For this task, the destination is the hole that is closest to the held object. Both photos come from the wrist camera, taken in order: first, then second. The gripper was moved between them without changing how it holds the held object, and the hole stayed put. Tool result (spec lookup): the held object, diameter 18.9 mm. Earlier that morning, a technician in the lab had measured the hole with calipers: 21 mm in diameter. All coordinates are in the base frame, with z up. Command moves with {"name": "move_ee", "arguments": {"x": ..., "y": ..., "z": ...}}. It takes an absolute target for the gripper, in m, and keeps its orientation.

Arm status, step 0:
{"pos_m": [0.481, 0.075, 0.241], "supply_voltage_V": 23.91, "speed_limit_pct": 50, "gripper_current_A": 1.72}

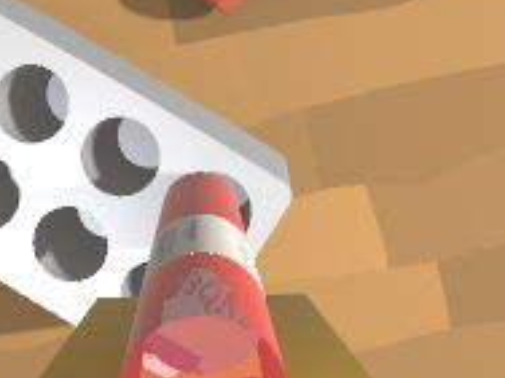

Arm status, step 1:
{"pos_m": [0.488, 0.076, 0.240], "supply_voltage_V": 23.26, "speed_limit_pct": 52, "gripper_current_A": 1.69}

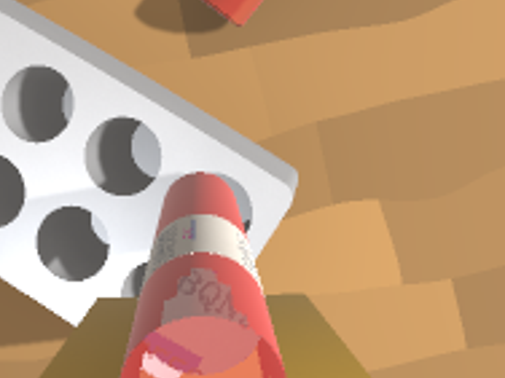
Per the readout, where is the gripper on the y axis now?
0.076

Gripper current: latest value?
1.69 A
